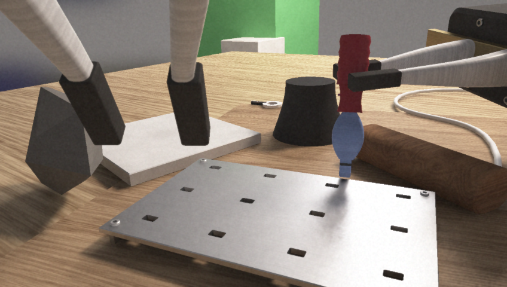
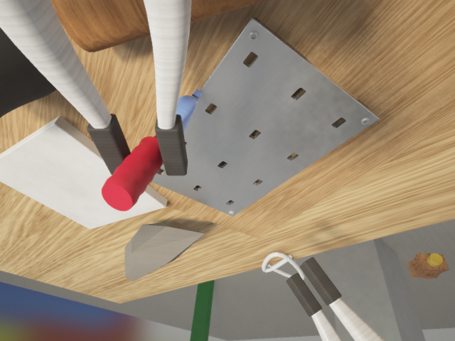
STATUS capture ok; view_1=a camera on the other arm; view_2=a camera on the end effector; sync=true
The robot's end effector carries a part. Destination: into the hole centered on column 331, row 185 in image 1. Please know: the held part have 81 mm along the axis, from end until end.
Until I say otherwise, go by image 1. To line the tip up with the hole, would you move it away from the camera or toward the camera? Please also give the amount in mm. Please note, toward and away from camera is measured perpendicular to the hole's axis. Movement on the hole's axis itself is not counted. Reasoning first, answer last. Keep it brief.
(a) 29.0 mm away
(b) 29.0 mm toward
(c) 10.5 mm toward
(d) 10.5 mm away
Image 1: tip at [344, 176], hole at [331, 185]
Image 2: tip at [198, 94], hole at [211, 108]
Let g be the gap along the axis, d the offset away from image 1's camera, and s the offset to the right in image 1
s ≈ 6.9 mm
In image 1 it looks 5.6 mm out along the axis: 0.9 g + 0.44 d - 0.01 s = 5.6
In image 2 it looks -8.8 mm across the axis (right is positive): -0.98 d + 0.22 s = -8.8
Solving: g = 1.2 mm, d = 10.5 mm
Final answer: c

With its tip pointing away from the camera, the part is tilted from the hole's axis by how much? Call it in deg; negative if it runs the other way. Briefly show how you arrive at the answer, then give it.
If it were straight, the part would be seen about 65° from end-on
It's seen about 79° from end-on
Its back end leans 79 - 65 = 14° away from the camera, so its tip points toward the camera
Final answer: -14

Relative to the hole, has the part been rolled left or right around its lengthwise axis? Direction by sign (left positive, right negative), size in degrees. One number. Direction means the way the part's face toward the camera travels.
-10

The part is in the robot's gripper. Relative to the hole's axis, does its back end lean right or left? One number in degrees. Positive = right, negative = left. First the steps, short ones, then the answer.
Tip at [344, 176]
50 mm back along its center line: [351, 91]
If it were straight, that would be at [349, 93]
The difference has a component of 2.2 px right
At about 1.83 px/mm, that's 2.2 / 1.83 = 1.2 mm
Its back end leans asin(1.2 / 50) = 1° that way, so its tip points left
Final answer: 1

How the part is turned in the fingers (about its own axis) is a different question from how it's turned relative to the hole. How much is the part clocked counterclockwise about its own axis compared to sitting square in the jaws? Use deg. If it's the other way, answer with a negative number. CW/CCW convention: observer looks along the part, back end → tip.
-24

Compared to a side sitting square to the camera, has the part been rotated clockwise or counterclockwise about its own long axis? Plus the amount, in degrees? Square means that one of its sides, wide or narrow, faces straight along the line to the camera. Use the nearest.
Unclear from this view: probably between 15° clockwise and 25° counterclockwise. I'd look again from closer, or from another side.
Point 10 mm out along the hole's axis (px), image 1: [332, 169]
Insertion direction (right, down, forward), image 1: [0.03, 0.94, 0.34]
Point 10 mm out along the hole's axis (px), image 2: [209, 119]
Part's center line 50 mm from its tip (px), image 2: [157, 146]
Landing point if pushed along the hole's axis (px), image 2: [198, 93]
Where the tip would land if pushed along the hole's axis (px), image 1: [344, 178]
